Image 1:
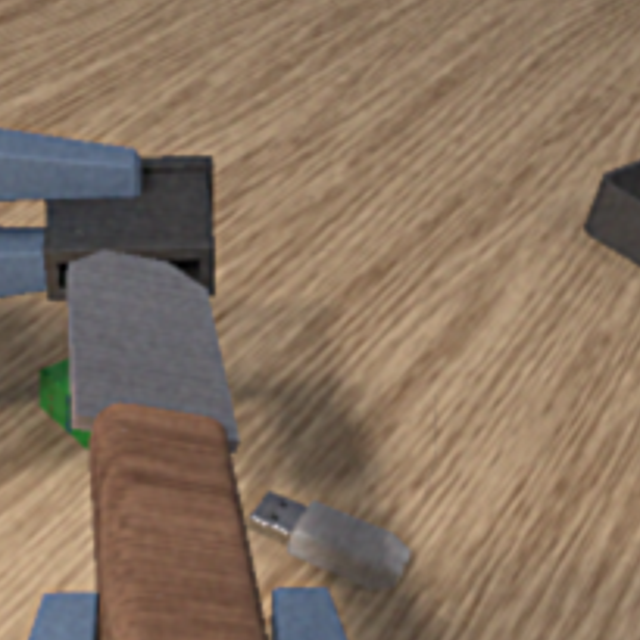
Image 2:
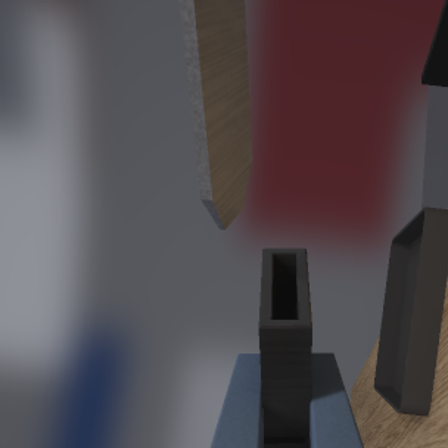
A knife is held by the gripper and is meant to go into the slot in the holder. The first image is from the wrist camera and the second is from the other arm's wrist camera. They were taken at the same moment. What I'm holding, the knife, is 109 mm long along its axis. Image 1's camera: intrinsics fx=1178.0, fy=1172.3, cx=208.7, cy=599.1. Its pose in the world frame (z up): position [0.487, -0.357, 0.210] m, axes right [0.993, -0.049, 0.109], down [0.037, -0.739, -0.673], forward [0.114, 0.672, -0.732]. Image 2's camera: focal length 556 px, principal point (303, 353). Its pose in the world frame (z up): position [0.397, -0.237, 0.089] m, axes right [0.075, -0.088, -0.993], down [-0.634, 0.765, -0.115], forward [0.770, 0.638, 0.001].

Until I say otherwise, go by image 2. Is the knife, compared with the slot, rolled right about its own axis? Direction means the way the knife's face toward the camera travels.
no
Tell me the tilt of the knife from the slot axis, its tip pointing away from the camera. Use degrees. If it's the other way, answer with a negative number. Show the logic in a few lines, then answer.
Tip at (231, 218)
30 mm back along its center line: (218, 41)
If it were straight, that would be at (218, 43)
The difference has a component of 1.9 px away from the camera
At about 1.3 px/mm, that's 1.9 / 1.3 = 1.5 mm
Its rear end leans asin(1.5 / 30) = 3° that way, so its tip points toward the camera
Final answer: -3
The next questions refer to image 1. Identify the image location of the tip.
(134, 259)
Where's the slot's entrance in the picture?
(130, 274)
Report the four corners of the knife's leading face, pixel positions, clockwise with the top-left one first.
(104, 250), (166, 262), (165, 268), (102, 256)
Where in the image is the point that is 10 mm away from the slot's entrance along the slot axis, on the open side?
(131, 303)
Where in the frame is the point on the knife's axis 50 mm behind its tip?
(157, 436)
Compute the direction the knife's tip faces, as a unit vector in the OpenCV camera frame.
[-0.11, -0.68, 0.73]
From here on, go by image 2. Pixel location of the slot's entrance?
(285, 283)
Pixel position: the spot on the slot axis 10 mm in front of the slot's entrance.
(284, 239)
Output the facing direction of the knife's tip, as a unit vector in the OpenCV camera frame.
[-0.01, 0.80, 0.60]
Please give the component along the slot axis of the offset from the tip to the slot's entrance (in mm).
14.0 mm
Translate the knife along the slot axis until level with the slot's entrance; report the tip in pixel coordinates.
(236, 280)
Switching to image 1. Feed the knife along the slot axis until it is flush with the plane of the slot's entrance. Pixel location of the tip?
(134, 220)
